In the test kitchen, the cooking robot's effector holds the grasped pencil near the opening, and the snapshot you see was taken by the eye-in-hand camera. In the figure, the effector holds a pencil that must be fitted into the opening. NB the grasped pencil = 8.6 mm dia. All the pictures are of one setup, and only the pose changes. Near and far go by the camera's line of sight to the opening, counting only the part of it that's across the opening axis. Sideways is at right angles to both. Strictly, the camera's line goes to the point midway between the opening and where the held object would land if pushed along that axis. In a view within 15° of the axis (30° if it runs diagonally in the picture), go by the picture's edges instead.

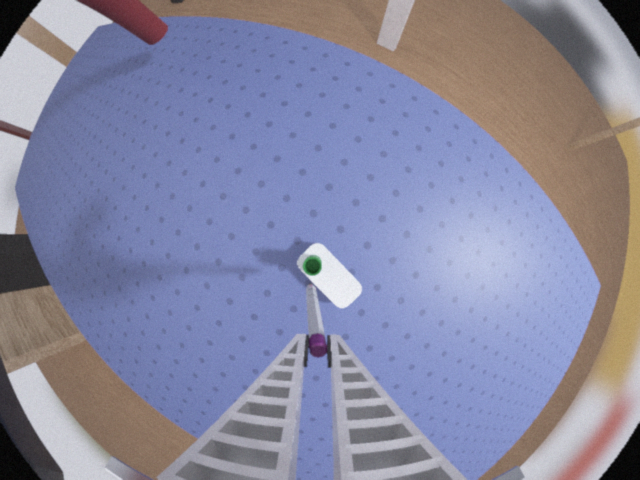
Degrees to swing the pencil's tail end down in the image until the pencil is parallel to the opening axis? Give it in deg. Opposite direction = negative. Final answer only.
-5
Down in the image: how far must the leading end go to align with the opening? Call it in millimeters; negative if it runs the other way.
-16.1
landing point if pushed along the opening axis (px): (310, 283)

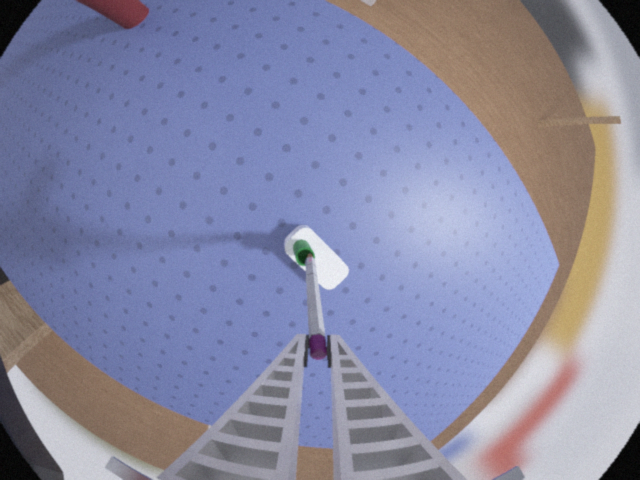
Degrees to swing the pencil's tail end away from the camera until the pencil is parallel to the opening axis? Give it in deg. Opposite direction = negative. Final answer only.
-5
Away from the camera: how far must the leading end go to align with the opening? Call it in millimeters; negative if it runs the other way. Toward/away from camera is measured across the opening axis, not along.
2.3
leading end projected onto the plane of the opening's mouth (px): (309, 252)

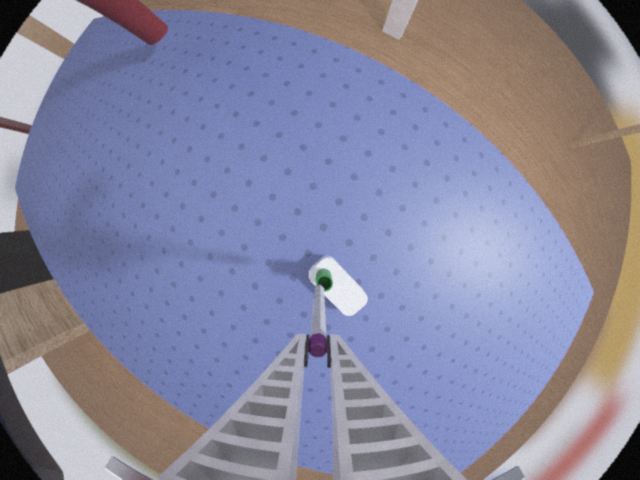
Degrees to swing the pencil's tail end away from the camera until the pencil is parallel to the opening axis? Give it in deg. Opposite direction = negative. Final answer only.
0
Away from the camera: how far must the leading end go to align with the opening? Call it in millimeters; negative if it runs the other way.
3.7
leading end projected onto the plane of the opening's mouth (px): (319, 280)

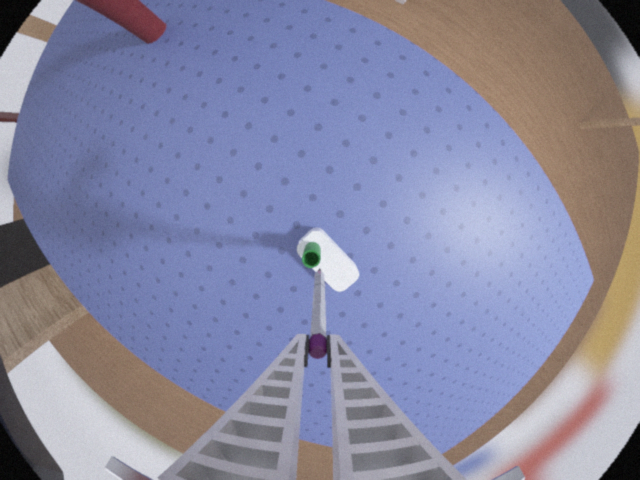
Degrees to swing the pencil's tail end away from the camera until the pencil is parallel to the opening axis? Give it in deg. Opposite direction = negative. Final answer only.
0
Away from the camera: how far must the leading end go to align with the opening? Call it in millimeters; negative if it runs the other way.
-4.8
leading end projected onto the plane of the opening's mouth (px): (319, 264)

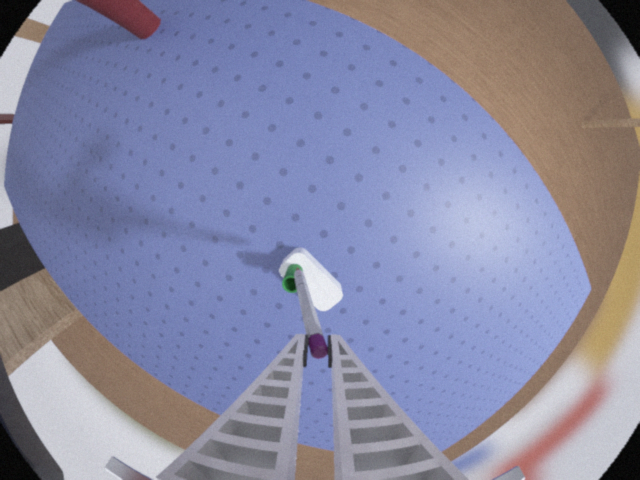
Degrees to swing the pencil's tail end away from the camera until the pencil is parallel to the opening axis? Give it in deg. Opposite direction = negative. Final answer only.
4
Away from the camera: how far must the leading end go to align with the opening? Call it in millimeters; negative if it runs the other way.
19.9
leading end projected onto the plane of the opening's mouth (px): (297, 266)

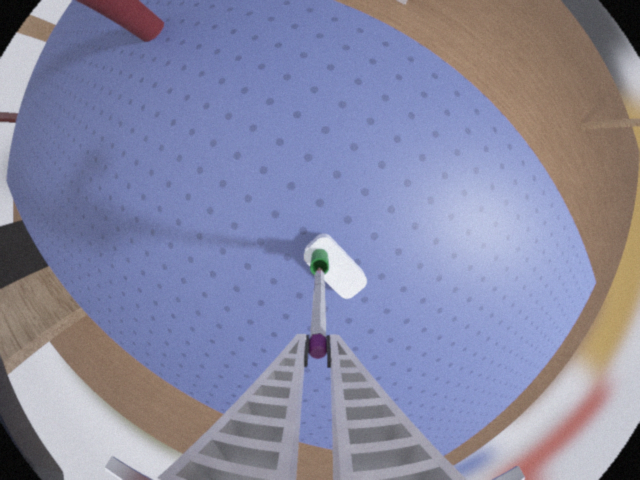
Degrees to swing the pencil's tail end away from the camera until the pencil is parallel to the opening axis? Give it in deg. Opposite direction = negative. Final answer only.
0
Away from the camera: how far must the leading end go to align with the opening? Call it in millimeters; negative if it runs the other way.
0.0
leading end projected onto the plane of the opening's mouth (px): (319, 267)

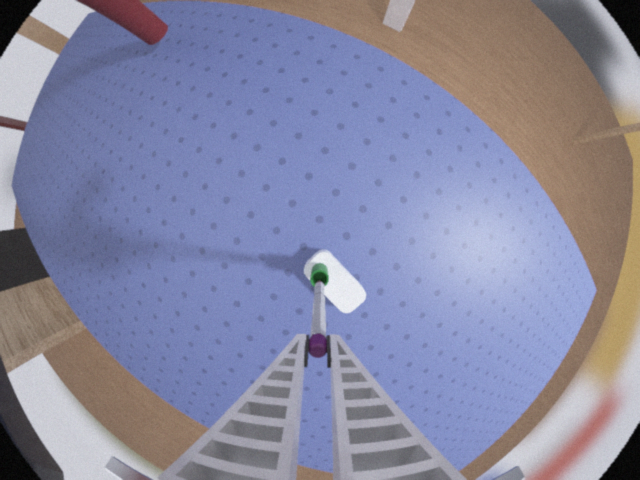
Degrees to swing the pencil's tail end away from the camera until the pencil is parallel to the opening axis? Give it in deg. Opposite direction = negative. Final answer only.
0
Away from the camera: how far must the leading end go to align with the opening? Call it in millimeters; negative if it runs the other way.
-0.4
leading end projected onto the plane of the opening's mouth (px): (319, 279)

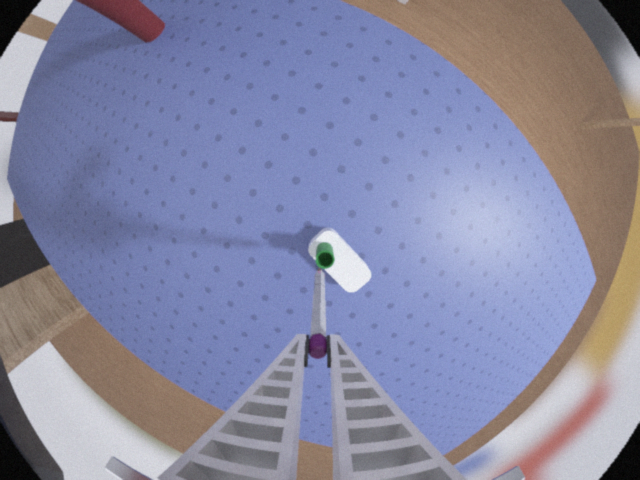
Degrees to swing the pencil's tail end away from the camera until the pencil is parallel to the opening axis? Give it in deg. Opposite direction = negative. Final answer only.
0
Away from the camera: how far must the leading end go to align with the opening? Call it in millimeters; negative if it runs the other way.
-6.3
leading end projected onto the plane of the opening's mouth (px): (319, 266)
